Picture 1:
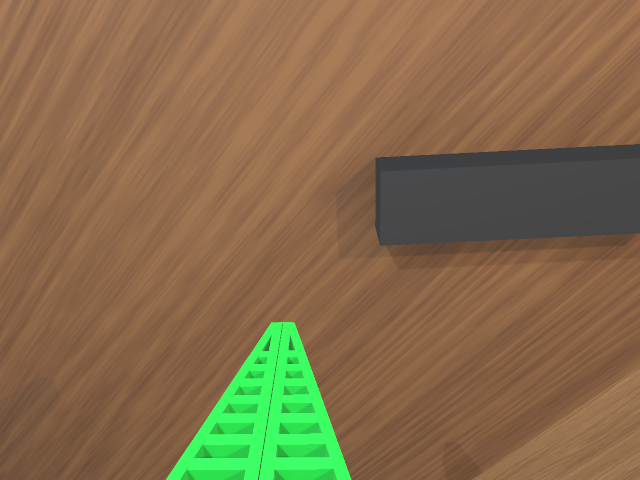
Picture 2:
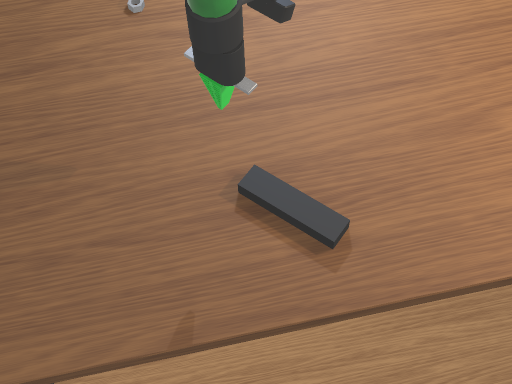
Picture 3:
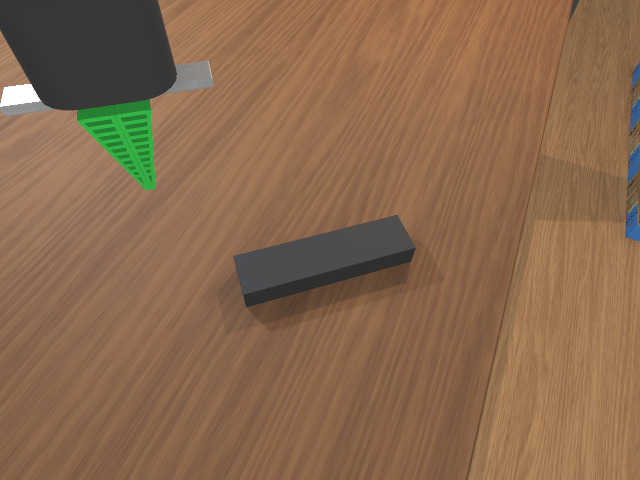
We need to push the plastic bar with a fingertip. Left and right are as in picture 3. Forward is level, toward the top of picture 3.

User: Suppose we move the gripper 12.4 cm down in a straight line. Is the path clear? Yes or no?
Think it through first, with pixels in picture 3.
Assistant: Path of the gripper's tip: (150, 181) to (189, 277)
Height above the table: 14.5 cm to 2.1 cm
Nothing is in the way.
Answer: Yes
